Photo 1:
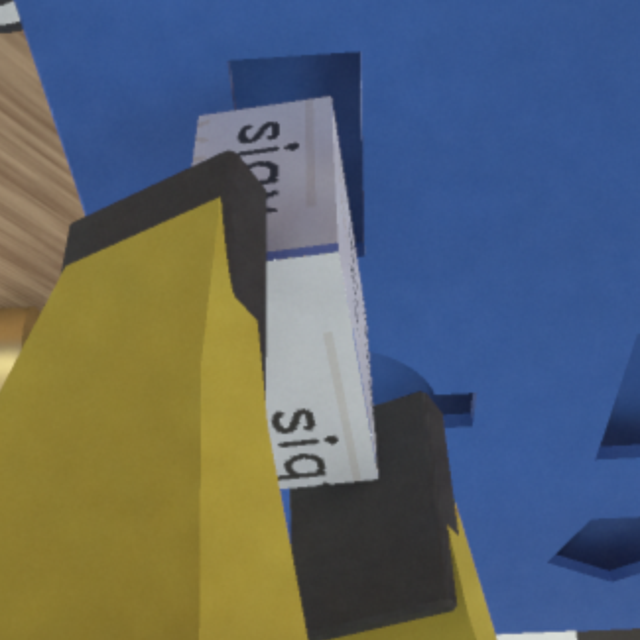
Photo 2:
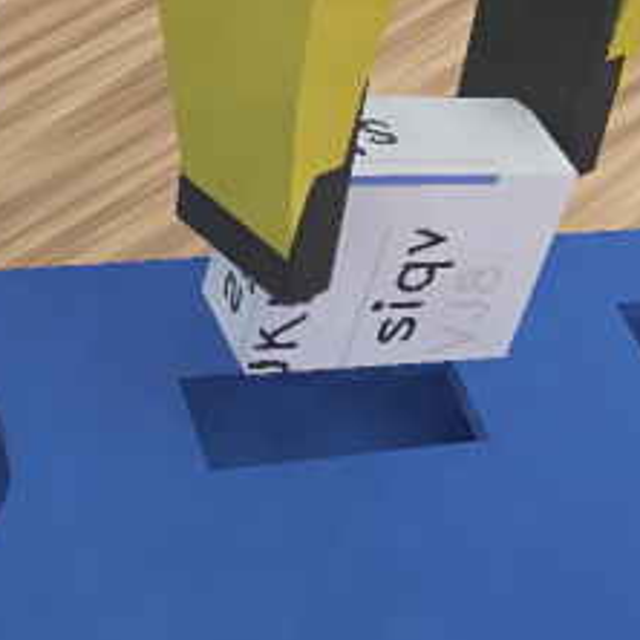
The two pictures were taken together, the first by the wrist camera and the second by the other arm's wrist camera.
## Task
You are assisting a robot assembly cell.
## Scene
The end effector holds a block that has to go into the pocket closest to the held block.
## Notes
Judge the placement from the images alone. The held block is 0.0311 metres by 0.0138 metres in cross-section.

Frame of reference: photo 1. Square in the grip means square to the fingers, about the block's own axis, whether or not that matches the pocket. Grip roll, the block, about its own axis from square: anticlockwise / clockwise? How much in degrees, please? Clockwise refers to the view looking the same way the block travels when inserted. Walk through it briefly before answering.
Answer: Across its leading end, its midline runs from [231, 234] to [350, 218]
Square in the fingers, that would run from [239, 249] to [343, 201]
So it's rolled about 20° clockwise
=> Clockwise, 20°

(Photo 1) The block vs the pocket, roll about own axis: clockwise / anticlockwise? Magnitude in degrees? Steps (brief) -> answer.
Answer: Across its leading end, its midline runs from [231, 234] to [350, 218]
Matched to the pocket, that would run from [230, 229] to [350, 222]
So it's rolled about 6° anticlockwise
=> Anticlockwise, 6°

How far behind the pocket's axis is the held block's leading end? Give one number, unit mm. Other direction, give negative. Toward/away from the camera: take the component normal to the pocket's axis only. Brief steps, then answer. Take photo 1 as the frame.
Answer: Photo 1: leading end at [290, 226], pocket at [303, 168]
Photo 2: leading end at [356, 323], pocket at [335, 409]
Let g be the gap along the axis, d the offset away from photo 1's camera, and s the offset to the right in photo 1
s ≈ -1.7 mm
In photo 1 it looks 6.4 mm out along the axis: 0.65 g + 0.76 d + 0.01 s = 6.4
In photo 2 it looks 9.5 mm out along the axis: 0.74 g - 0.24 d - 0.63 s = 9.5
Solving: g = 11.1 mm, d = -1.0 mm
=> -1.0

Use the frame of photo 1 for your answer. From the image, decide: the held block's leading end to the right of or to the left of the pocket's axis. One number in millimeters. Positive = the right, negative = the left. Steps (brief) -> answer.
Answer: Leading end at [290, 226], pocket at [303, 168]
Gap along the axis ≈ 11.1 mm
Pushed straight in, it lands at [289, 162]
Its miss has a component of 13.9 px to the left
Scale that way ≈ 8.22 px/mm
Offset = 13.9 / 8.22 = 1.7 mm
=> -1.7

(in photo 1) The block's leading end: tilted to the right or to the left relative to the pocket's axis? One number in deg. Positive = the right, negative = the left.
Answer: 1

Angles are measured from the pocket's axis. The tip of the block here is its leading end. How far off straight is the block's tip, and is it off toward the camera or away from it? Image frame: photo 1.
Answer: 7°, away from the camera

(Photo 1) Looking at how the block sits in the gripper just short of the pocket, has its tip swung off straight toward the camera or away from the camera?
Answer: Its tip has swung 7° away from the camera.
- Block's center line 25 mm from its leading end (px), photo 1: [289, 384]
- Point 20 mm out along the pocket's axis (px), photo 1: [307, 290]
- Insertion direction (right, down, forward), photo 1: [-0.02, -0.79, 0.61]
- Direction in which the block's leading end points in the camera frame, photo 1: [0.00, -0.71, 0.70]
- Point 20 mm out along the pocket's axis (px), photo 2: [363, 270]
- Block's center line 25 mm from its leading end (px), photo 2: [421, 137]
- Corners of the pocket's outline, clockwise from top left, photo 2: [178, 378], [449, 353], [490, 439], [208, 471]
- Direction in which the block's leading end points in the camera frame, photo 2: [-0.34, 0.79, 0.51]
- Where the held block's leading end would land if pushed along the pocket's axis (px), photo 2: [341, 398]

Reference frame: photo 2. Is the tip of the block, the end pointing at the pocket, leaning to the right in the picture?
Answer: No

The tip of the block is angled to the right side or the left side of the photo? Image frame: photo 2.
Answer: It is angled to the left side.
